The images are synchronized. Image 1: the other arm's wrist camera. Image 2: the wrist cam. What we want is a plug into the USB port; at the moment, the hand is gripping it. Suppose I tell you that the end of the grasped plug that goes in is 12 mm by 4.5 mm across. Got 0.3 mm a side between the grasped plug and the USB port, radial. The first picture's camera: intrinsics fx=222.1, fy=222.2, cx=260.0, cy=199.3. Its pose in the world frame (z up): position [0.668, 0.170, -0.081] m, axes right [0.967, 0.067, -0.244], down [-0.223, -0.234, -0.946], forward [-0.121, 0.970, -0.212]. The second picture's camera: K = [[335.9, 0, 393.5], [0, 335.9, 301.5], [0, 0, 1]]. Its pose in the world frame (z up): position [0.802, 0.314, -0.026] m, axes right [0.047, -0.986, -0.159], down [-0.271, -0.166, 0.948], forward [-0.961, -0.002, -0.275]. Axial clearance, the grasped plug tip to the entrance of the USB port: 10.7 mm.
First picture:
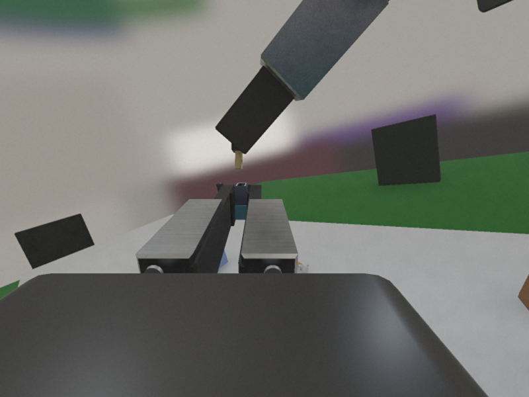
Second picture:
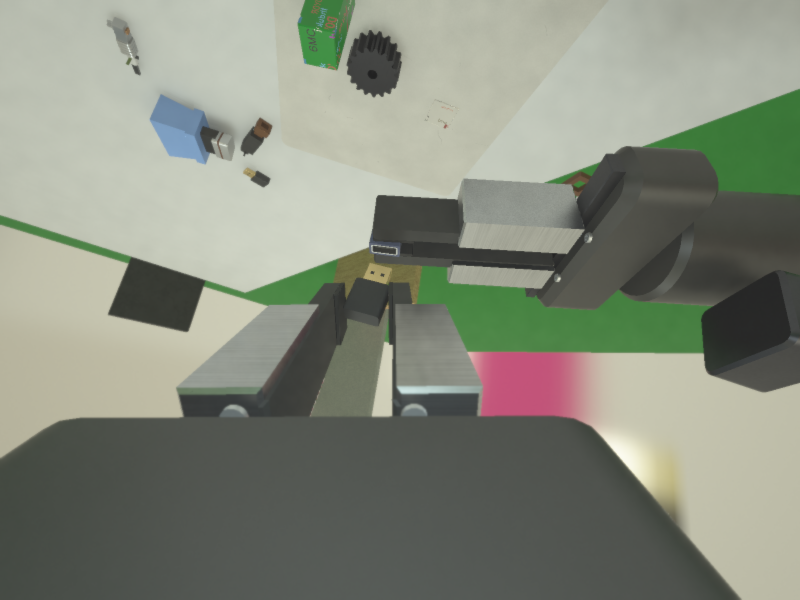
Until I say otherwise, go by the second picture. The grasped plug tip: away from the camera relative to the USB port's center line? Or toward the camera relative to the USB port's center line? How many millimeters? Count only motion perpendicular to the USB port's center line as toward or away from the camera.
Away, 1.7 mm
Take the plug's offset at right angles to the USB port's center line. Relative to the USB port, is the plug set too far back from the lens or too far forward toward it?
Too far back from the lens, 1.7 mm.
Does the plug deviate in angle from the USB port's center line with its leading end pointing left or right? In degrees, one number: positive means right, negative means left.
9
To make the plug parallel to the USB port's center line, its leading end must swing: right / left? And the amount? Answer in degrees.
Left, 9°
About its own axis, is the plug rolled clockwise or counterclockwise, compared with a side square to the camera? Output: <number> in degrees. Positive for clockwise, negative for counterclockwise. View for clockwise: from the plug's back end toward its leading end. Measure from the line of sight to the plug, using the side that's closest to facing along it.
-15
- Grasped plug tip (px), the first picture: (238, 169)
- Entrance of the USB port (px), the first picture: (241, 184)
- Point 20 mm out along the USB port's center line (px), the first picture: (240, 155)
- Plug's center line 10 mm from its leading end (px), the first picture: (239, 154)
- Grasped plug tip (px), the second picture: (381, 268)
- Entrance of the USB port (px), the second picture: (384, 250)
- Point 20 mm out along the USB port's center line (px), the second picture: (378, 281)
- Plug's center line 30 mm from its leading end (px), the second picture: (361, 315)
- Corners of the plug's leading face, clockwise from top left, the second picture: (369, 262), (392, 268), (392, 273), (370, 268)
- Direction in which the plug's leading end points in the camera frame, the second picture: [0.29, -0.81, 0.52]
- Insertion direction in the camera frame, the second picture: [0.14, -0.85, 0.50]
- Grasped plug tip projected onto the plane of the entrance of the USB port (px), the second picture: (384, 252)
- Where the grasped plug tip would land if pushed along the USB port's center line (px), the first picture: (239, 184)
